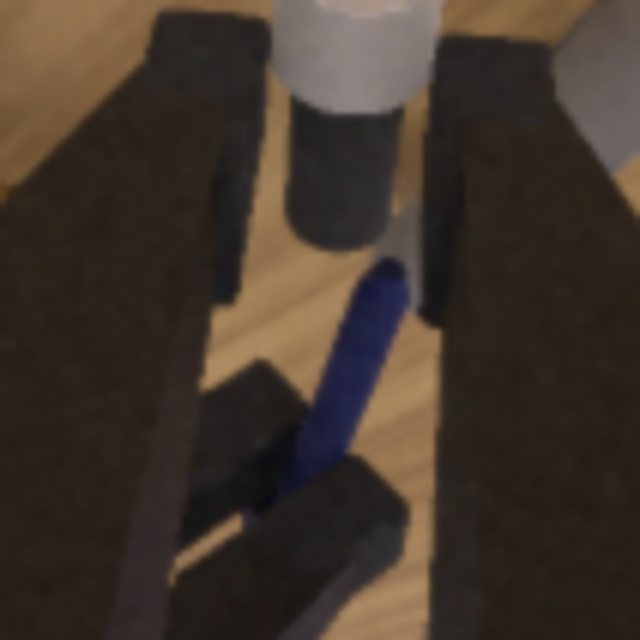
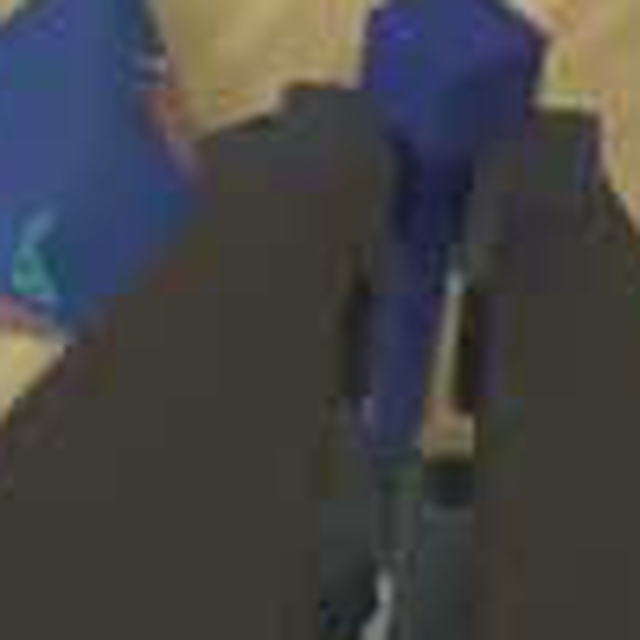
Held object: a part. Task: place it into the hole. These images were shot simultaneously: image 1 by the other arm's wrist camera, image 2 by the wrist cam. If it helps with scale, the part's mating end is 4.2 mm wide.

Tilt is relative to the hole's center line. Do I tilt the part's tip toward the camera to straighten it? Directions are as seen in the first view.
Yes.
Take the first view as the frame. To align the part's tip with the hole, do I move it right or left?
Left
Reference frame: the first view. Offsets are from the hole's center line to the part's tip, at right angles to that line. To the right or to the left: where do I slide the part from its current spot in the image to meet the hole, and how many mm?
To the left, 4.2 mm
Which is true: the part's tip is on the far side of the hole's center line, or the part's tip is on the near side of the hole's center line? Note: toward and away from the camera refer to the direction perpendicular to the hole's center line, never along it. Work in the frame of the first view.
Near side
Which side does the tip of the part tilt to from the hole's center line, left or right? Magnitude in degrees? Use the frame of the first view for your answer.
Right, 9°
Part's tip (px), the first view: [391, 269]
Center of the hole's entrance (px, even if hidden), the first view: [337, 214]
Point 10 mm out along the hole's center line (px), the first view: [329, 295]
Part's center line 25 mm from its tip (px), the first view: [313, 468]
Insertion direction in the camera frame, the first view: [0.01, -0.66, -0.75]
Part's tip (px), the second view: [390, 440]
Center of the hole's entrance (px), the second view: [457, 482]
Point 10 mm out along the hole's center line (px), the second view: [472, 371]
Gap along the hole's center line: 2.3 mm
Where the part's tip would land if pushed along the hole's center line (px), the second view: [388, 465]
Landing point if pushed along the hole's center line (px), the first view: [393, 250]
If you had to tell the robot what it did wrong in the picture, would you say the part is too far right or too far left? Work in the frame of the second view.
I'd say it's too far left.
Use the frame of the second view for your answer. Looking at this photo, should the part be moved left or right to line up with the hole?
It should be moved right.
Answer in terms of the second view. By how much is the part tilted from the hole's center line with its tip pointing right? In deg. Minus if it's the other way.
-2
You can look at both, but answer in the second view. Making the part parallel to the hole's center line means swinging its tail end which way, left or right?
Left
